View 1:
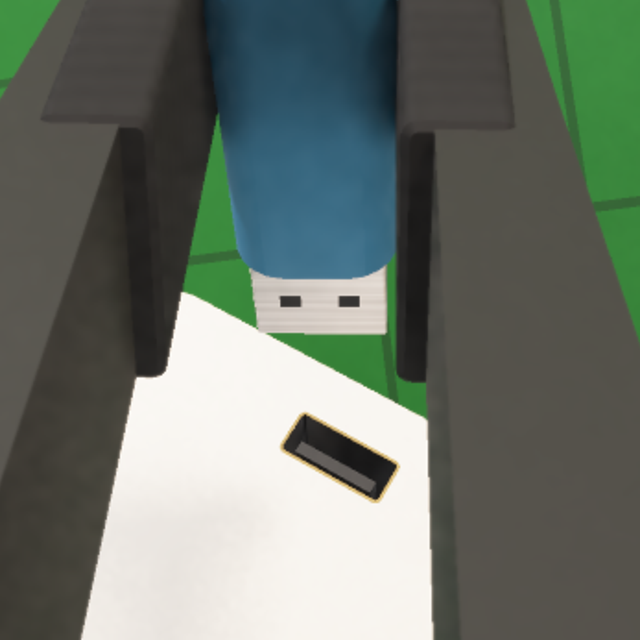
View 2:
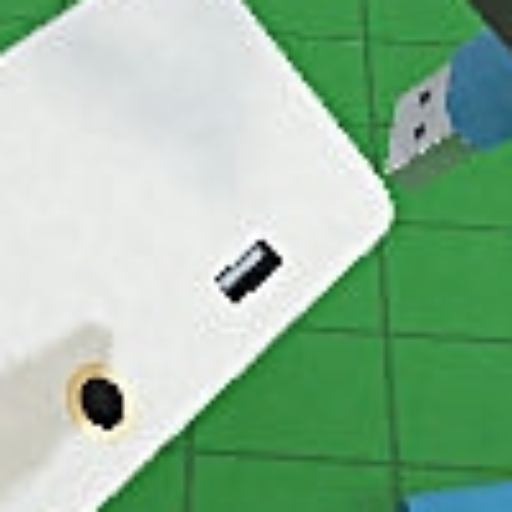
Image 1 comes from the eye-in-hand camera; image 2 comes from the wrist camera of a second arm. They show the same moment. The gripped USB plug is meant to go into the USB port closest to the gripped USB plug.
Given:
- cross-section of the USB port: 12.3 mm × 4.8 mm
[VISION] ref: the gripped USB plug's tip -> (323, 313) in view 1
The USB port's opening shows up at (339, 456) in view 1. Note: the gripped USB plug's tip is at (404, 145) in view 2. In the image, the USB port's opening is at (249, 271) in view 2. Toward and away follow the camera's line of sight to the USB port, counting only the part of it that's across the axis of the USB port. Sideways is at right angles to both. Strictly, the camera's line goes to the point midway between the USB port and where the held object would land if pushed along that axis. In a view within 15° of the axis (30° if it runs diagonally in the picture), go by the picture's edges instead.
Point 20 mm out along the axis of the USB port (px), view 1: (337, 368)
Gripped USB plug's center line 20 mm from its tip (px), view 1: (313, 186)
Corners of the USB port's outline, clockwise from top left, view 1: (303, 413), (398, 465), (376, 501), (281, 448)
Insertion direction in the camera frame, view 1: [-0.01, 0.69, 0.73]
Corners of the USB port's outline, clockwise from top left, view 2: (212, 279), (262, 234), (284, 262), (235, 308)
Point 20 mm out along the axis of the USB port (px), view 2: (342, 209)
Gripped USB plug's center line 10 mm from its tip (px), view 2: (462, 107)
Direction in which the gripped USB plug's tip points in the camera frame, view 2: [-0.55, 0.40, 0.74]
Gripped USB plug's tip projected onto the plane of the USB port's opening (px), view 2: (238, 257)
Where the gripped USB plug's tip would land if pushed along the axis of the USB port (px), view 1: (328, 473)
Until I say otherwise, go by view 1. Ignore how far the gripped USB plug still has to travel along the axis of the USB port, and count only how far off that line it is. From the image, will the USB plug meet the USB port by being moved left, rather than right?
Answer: No
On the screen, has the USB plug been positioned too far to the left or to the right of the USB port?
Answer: It has been positioned too far to the left.
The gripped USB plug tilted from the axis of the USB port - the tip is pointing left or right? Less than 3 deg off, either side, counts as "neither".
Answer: neither
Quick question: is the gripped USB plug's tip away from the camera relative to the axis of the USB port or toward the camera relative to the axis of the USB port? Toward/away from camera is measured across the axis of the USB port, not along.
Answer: Toward
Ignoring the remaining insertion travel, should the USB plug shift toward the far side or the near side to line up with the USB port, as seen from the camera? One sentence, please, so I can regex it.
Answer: It should shift toward the far side.
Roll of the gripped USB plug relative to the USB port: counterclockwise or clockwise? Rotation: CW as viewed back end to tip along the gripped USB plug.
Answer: Counterclockwise
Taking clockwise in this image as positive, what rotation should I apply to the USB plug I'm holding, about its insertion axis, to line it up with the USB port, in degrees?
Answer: +29°
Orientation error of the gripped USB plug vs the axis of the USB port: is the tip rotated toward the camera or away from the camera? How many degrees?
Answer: 1 deg toward
